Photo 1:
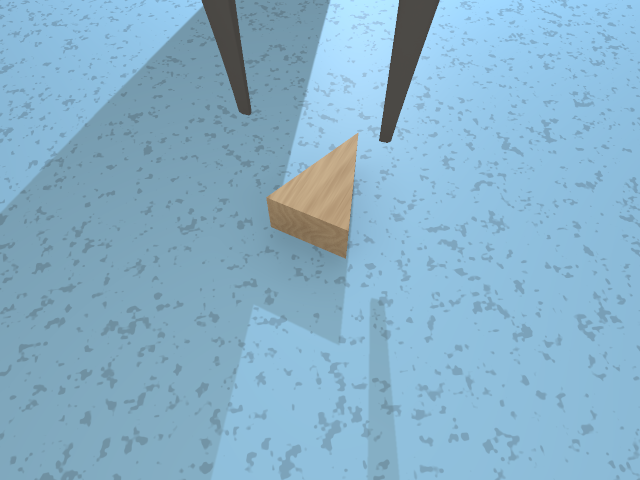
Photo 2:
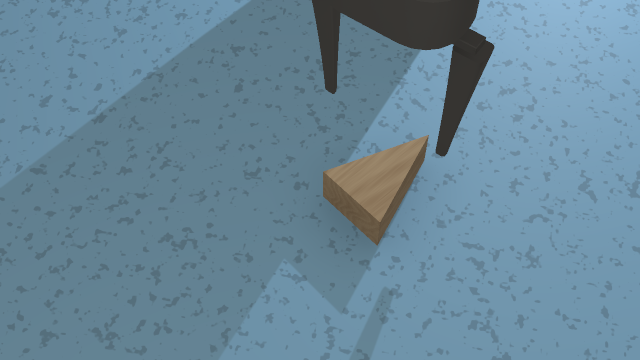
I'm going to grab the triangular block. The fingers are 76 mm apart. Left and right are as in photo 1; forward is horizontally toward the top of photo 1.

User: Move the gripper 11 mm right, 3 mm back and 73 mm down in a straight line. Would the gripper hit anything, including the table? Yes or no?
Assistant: Yes
